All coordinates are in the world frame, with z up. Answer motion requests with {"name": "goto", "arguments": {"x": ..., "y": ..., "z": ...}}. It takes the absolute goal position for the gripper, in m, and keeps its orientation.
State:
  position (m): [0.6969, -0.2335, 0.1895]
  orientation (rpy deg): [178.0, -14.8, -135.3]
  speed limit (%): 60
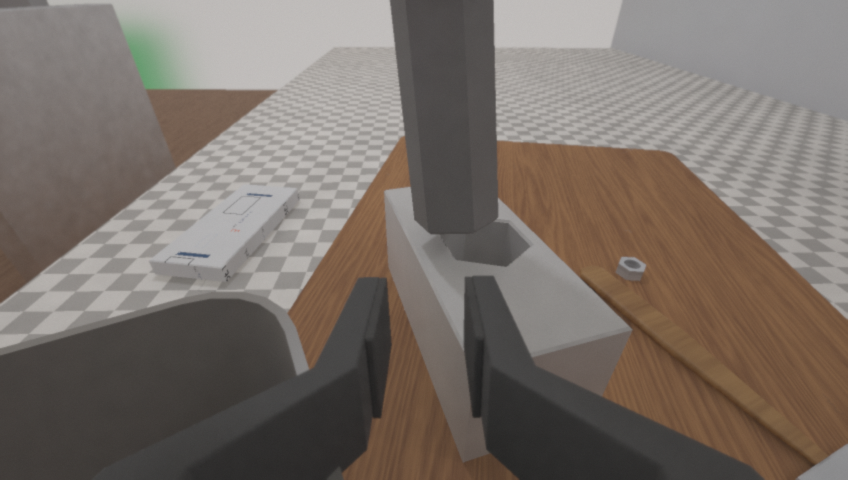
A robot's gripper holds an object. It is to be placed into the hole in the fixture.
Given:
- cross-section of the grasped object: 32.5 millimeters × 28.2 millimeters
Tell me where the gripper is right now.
[0.6969, -0.2335, 0.1895]

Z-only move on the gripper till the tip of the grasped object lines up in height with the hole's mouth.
{"name": "goto", "arguments": {"x": 0.6969, "y": -0.2335, "z": 0.1791}}

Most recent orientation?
[178.0, -14.8, -135.3]
